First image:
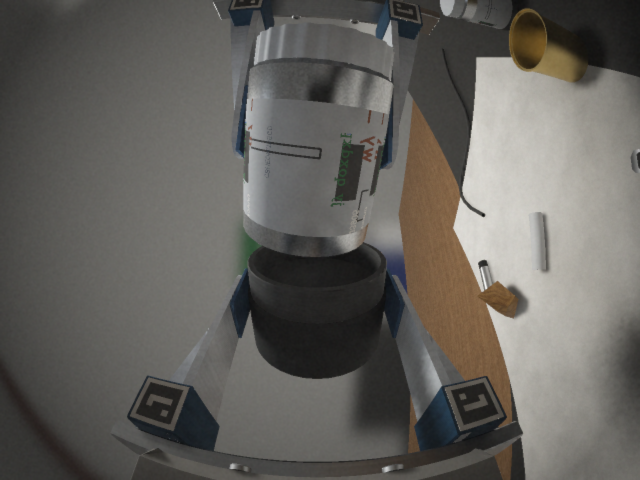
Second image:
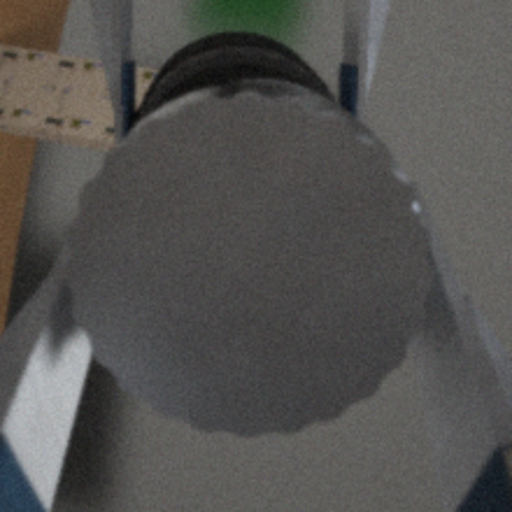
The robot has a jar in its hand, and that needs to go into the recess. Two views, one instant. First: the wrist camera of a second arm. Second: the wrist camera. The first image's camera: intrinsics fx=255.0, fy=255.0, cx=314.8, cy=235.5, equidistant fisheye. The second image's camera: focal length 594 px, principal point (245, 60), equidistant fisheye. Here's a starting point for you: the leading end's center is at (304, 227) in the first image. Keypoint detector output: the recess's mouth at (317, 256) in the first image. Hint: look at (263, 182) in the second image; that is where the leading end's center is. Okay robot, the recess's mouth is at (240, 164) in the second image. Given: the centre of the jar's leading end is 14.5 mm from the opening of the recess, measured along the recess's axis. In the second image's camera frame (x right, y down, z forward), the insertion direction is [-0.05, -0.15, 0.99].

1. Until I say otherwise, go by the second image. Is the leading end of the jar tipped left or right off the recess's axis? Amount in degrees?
right, 5 degrees
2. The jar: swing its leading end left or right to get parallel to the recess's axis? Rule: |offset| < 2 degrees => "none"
left
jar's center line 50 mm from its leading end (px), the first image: (317, 117)
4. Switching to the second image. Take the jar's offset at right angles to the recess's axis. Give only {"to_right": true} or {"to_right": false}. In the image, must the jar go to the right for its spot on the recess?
{"to_right": false}
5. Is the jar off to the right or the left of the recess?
It's off to the right.
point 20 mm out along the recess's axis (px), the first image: (317, 215)
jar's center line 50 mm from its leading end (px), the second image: (255, 228)
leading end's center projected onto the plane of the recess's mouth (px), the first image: (305, 255)
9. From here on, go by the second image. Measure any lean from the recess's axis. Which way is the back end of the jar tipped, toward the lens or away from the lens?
Toward the lens
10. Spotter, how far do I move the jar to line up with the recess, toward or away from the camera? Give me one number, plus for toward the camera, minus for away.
+1.3 mm
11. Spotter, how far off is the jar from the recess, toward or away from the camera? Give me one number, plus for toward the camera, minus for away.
-1.3 mm
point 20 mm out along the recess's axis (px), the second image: (244, 188)
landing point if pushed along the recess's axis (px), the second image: (259, 165)
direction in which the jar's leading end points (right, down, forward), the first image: [-0.11, 0.88, 0.47]
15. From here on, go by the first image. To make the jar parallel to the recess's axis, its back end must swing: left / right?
left
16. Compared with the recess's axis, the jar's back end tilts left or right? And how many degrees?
right, 6 degrees
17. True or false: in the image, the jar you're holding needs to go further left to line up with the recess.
False
